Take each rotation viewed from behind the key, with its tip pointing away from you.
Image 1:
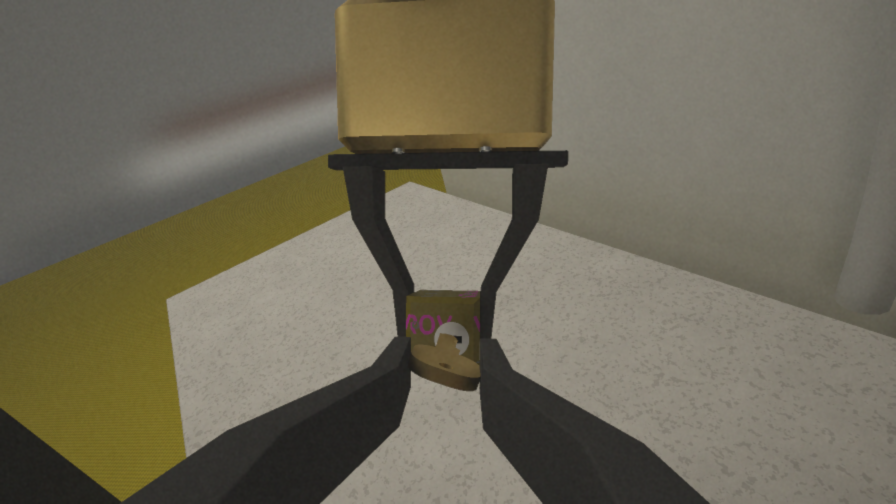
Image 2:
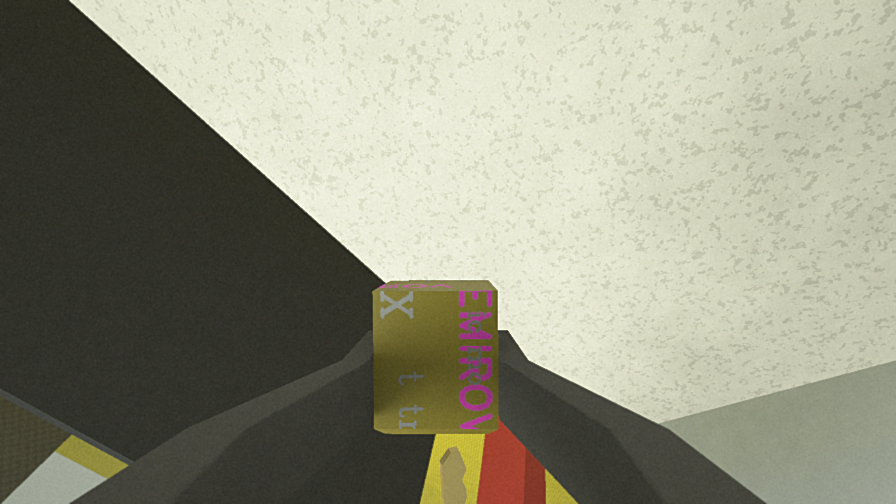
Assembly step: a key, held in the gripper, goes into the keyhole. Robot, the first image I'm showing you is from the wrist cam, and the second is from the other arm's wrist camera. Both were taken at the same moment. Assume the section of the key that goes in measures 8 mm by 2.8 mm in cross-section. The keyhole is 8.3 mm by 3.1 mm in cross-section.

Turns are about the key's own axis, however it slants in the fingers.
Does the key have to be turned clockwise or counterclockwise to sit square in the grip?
counterclockwise

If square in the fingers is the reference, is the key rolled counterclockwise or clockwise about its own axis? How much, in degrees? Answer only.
17 degrees clockwise
